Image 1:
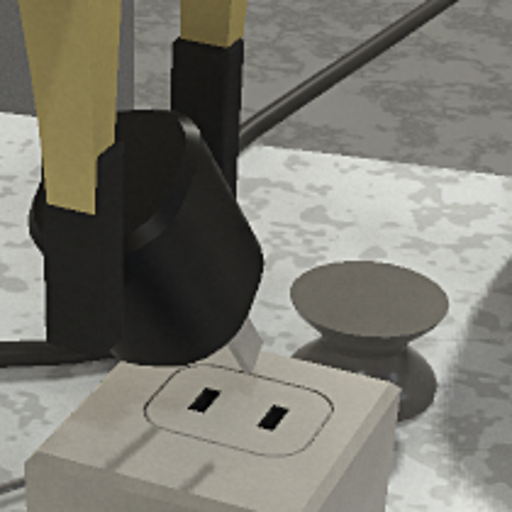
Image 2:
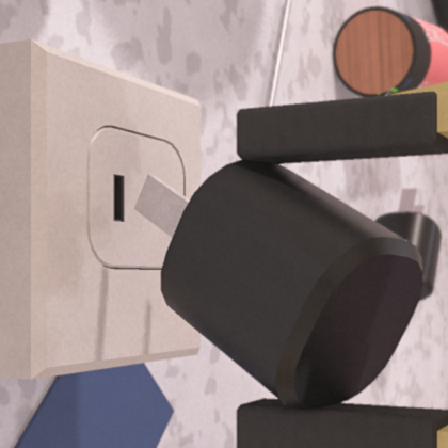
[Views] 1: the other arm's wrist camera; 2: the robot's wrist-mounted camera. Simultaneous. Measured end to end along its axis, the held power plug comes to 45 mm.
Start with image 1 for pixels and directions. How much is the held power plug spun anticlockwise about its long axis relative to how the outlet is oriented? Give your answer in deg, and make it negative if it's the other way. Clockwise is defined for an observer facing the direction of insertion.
0
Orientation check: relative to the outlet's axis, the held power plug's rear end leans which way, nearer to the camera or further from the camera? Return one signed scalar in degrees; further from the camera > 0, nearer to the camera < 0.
-23
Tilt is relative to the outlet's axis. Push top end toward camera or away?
away
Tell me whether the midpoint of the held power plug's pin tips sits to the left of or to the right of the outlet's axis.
Left
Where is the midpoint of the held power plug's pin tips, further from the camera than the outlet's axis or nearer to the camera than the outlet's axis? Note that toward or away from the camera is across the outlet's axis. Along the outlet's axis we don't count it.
Further
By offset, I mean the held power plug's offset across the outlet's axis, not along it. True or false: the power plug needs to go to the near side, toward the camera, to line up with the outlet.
True
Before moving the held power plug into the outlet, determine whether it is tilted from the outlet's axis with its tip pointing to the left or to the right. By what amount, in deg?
Right, 23°
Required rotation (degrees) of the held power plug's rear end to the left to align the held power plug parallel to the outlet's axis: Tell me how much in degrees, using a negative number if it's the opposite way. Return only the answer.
-23
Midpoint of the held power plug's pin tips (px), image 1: [221, 357]
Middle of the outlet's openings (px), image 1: [238, 408]
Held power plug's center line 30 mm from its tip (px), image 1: [149, 241]
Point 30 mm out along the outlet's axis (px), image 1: [248, 245]
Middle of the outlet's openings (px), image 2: [140, 201]
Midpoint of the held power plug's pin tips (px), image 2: [171, 196]
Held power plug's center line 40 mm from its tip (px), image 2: [336, 314]
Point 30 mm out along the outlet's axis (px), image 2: [294, 194]
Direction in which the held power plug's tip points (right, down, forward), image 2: [-0.67, -0.48, 0.56]
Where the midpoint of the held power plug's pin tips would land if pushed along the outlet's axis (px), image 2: [127, 198]
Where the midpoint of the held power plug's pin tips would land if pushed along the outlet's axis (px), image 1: [218, 403]
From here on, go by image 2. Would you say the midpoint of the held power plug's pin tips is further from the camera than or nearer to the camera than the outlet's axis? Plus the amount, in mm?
Nearer, 3.8 mm
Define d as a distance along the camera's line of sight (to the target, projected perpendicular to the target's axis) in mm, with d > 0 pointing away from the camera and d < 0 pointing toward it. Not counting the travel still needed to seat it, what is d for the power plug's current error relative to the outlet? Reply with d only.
-3.8
